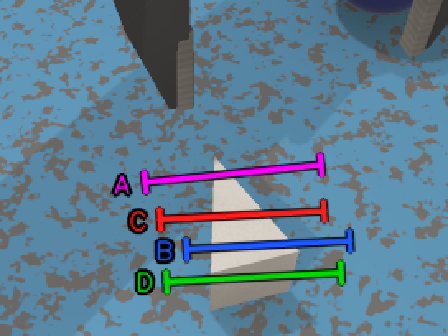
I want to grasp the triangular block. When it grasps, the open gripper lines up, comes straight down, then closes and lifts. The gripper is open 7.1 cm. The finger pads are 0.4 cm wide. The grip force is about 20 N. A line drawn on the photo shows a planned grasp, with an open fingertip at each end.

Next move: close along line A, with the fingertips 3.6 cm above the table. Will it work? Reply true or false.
false
